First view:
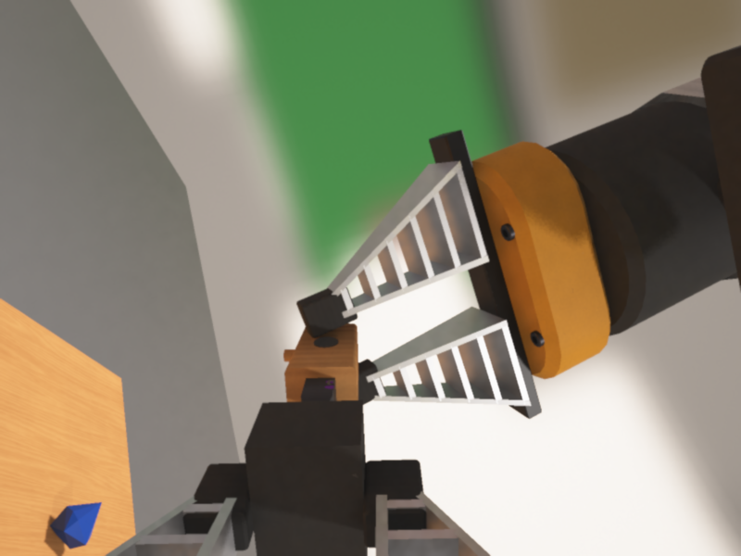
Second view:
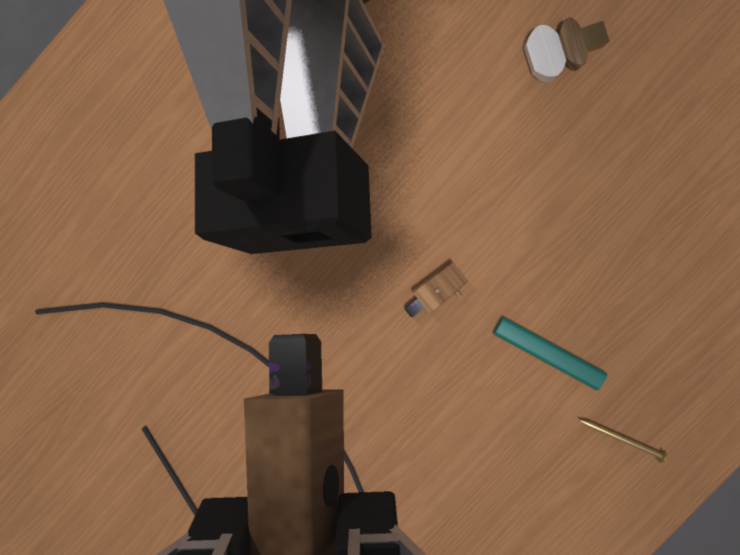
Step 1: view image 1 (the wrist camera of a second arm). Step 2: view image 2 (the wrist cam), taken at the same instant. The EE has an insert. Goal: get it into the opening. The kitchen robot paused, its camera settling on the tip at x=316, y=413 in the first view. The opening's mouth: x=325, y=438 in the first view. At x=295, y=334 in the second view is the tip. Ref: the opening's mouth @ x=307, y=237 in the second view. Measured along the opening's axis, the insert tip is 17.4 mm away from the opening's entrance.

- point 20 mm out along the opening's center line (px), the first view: x=333, y=389
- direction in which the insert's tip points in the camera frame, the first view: [-0.01, 0.28, -0.96]
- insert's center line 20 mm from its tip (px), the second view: x=297, y=444
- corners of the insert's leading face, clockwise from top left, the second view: x=273, y=334, x=303, y=333, x=316, y=333, x=287, y=335
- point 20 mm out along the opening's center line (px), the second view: x=310, y=347
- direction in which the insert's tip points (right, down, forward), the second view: [-0.04, -0.99, 0.12]
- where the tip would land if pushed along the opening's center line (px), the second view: x=293, y=243
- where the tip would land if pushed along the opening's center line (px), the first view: x=307, y=459
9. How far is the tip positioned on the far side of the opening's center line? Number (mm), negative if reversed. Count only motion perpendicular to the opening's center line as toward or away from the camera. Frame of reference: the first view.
5.4
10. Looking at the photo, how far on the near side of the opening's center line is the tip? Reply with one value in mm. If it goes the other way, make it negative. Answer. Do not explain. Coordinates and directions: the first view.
-5.4
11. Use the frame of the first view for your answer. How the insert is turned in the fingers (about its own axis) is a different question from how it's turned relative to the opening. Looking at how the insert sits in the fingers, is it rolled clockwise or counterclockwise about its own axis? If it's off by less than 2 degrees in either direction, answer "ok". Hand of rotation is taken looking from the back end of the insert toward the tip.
counterclockwise
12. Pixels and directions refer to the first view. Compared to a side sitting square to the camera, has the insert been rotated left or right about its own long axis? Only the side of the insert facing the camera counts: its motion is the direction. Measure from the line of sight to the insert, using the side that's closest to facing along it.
left
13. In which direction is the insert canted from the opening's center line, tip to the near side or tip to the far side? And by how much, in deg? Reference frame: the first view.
near side, 0.3 degrees
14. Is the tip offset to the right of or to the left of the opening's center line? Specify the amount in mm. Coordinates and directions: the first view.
left, 2.8 mm
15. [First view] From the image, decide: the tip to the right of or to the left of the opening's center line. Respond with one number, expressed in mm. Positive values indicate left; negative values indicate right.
2.8
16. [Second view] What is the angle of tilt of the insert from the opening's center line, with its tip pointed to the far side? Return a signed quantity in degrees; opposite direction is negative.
-0.1
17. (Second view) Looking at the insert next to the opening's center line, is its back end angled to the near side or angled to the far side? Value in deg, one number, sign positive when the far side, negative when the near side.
0.1
